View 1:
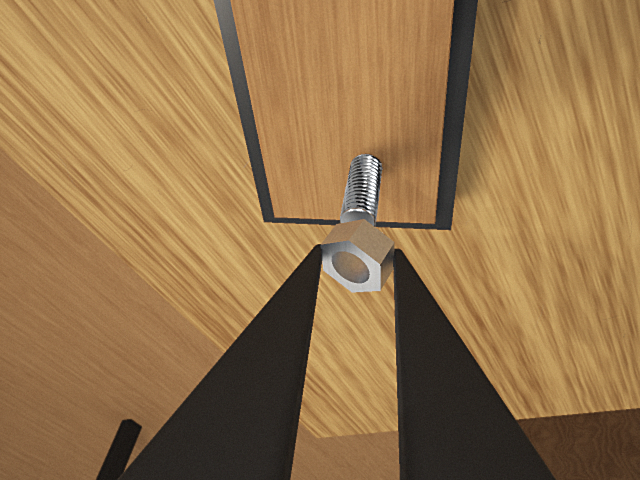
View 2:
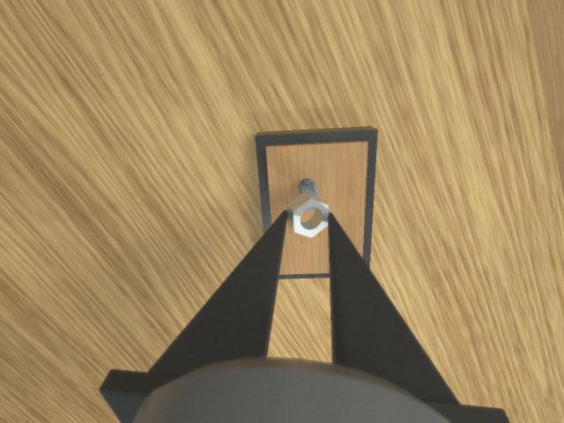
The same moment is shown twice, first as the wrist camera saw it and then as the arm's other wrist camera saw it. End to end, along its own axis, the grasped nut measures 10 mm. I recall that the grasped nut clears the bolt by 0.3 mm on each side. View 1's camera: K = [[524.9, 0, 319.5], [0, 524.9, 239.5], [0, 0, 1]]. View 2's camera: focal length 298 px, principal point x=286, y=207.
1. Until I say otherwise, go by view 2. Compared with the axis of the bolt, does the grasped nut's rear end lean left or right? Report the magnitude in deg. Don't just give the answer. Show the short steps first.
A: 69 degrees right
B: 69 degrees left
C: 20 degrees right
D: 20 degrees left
Leading end at x=303, y=211
10 mm back along its center line: x=311, y=218
If it were straight, that would be at x=304, y=218
The difference has a component of 6.8 px right
At about 1.97 px/mm, that's 6.8 / 1.97 = 3.5 mm
Its rear end leans asin(3.5 / 10) = 20° that way, so its leading end points left
Answer: C
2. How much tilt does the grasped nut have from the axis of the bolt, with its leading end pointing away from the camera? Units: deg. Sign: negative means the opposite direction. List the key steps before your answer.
Leading end at x=303, y=211
10 mm back along its center line: x=311, y=218
If it were straight, that would be at x=304, y=218
The difference has a component of 0.8 px away from the camera
At about 1.8 px/mm, that's 0.8 / 1.8 = 0.4 mm
Its rear end leans asin(0.4 / 10) = 2° that way, so its leading end points towards the camera
Answer: -2
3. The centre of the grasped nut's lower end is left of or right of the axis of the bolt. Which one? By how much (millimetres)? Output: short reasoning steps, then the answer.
Leading end at x=303, y=211, bolt at x=309, y=202
Gap along the axis ≈ 11.0 mm
Pushed straight on, it lands at x=303, y=204
Its miss has a component of 6.6 px left
Scale that way ≈ 1.75 px/mm
Offset = 6.6 / 1.75 = 3.8 mm
Answer: left, 3.8 mm
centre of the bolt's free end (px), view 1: x=357, y=223
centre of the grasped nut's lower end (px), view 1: x=365, y=245
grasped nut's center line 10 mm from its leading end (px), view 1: x=350, y=267
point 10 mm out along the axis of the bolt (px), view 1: x=354, y=245
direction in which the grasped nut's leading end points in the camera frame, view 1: [0.49, -0.63, 0.60]
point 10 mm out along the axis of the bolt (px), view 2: x=310, y=208
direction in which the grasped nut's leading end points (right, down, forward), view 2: [-0.32, -0.35, 0.88]
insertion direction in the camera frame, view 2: [0.03, -0.37, 0.93]
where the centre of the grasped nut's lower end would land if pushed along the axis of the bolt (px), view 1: x=368, y=221
